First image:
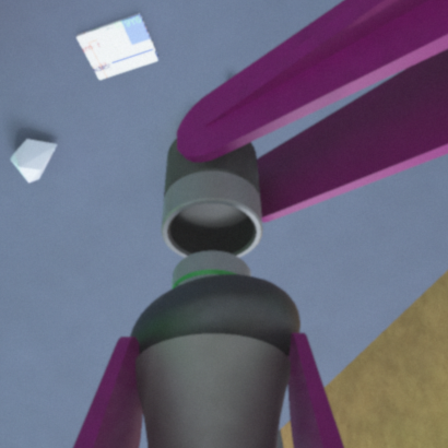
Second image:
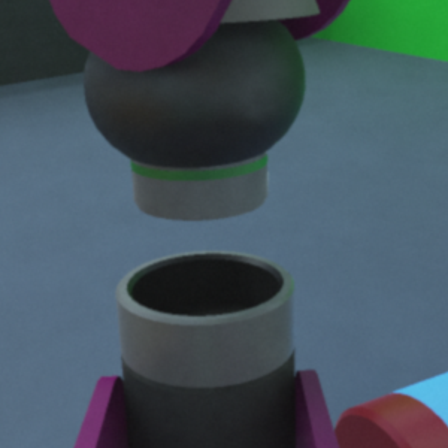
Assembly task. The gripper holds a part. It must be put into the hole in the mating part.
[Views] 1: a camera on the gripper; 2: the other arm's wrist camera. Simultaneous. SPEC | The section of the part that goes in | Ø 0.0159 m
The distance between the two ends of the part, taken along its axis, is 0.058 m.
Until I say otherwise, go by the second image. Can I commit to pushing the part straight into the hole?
Yes. It's lined up and straight, so guide it straight in.
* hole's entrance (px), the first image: (212, 233)
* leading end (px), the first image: (212, 273)
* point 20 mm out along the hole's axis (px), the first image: (212, 315)
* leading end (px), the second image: (201, 200)
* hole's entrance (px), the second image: (205, 281)
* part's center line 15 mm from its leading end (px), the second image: (195, 73)
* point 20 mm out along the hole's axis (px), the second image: (197, 120)
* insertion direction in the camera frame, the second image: [0.04, 0.96, 0.29]
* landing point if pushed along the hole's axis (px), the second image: (205, 281)
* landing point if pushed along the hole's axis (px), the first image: (212, 233)
